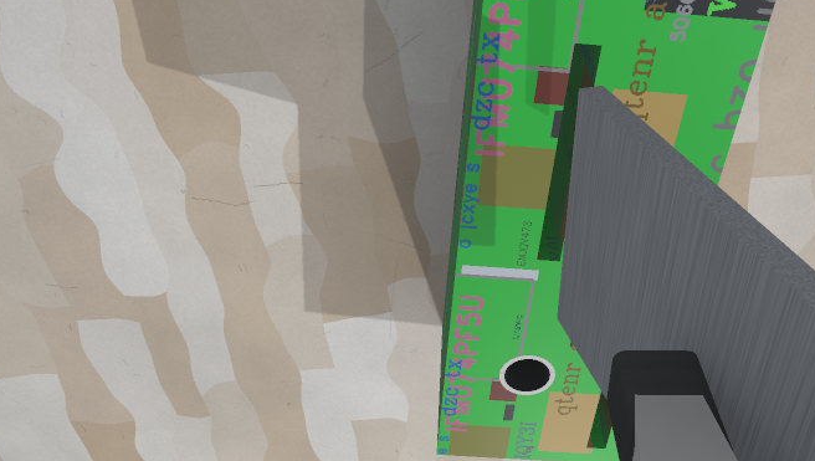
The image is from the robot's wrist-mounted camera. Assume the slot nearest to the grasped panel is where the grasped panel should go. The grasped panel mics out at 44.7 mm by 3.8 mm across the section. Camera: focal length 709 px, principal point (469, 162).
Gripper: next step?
Swing the grasped panel's back end 17 degrees left and 6 degrees to the near side, pivoting on its leading end. Twist it 5 degrees clockwise, as seen from its back end. Then guide it straight in.
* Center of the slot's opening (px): (566, 162)
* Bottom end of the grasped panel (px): (577, 212)
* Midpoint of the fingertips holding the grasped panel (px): (733, 377)
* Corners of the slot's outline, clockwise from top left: (574, 43), (601, 45), (559, 261), (536, 259)
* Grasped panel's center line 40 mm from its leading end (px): (725, 400)
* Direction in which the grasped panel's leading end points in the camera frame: [-0.31, -0.49, 0.82]
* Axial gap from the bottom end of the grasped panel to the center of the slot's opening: 16 mm
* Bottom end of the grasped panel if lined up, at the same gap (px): (578, 213)
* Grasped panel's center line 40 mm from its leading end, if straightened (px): (623, 410)
